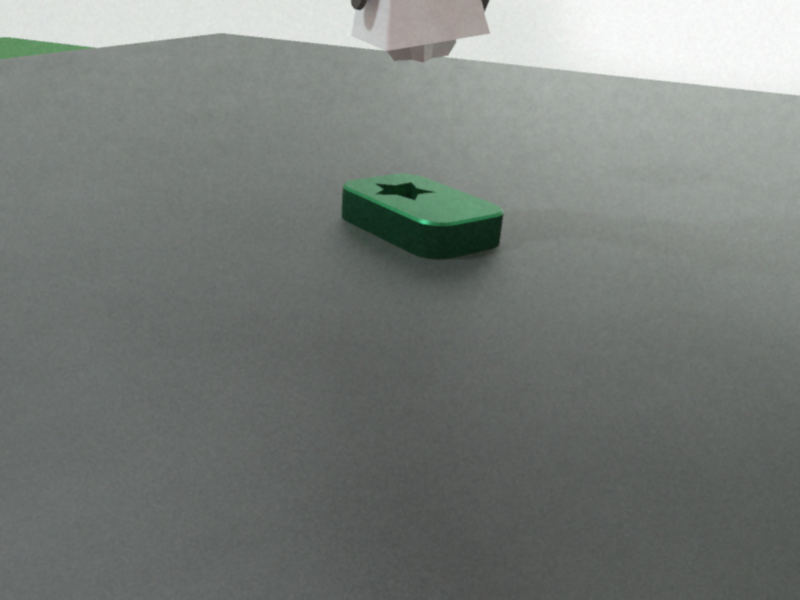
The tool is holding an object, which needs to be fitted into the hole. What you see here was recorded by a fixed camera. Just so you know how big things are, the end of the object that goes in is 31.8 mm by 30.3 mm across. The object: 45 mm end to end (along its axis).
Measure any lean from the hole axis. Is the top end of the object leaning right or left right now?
Left
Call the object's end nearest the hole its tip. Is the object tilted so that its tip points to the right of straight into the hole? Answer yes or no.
yes
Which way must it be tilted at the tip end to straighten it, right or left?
left
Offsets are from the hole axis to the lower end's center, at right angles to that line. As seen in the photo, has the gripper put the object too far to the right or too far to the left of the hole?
It has put it too far to the right.
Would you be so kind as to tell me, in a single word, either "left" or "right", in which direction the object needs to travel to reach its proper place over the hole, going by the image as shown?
left
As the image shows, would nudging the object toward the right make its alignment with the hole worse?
Yes
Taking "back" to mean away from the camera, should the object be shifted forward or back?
back
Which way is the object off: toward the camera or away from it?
Toward the camera, 4.8 mm.
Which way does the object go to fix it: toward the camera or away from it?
Away from the camera, 4.8 mm.
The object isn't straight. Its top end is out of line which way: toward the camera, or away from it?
toward
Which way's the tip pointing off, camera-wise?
Away from the camera.
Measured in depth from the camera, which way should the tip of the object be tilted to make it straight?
Toward the camera
